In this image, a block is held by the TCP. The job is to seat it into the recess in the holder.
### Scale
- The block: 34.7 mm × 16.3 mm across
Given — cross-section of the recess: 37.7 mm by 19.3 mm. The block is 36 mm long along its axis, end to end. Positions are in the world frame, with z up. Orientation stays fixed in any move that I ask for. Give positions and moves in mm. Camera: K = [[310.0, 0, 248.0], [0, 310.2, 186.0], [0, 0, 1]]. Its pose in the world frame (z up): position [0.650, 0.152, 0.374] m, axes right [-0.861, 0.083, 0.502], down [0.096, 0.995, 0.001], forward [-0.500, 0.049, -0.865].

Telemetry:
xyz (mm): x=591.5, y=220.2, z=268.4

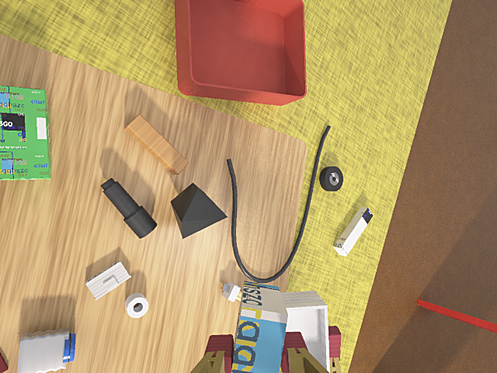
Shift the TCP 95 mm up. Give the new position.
x=591.5, y=220.2, z=363.4
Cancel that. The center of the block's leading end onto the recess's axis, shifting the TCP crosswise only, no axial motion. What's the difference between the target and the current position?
x=-22.4, y=20.9, z=12.1
